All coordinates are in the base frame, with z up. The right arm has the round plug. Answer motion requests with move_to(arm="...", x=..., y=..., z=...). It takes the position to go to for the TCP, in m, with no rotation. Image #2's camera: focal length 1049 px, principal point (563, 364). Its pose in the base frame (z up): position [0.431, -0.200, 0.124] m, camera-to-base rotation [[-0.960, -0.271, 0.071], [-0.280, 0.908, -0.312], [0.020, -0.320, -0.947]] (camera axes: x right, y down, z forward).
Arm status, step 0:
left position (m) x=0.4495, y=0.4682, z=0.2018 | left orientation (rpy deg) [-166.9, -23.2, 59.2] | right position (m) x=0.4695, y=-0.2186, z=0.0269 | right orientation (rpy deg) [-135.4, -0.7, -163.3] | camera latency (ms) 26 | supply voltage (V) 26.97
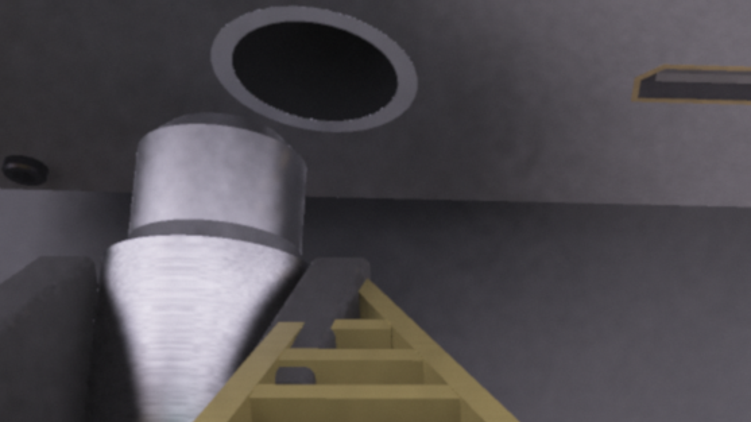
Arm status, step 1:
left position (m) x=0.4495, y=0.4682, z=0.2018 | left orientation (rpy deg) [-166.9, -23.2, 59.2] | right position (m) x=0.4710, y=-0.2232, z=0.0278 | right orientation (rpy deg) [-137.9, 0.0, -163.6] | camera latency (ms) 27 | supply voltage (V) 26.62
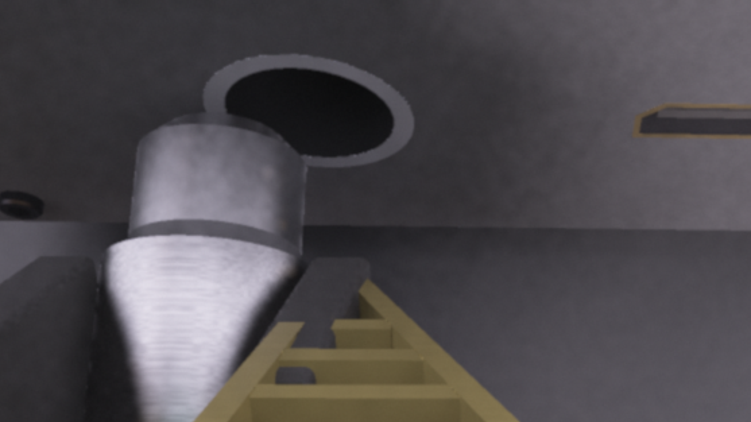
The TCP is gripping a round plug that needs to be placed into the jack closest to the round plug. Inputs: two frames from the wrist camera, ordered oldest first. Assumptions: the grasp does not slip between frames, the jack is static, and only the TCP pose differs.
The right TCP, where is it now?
x=0.4710, y=-0.2232, z=0.0278
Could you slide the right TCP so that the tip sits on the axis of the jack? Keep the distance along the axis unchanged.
move_to(arm="right", x=0.4628, y=-0.2255, z=0.0290)
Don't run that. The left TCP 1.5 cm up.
move_to(arm="left", x=0.4495, y=0.4682, z=0.2168)
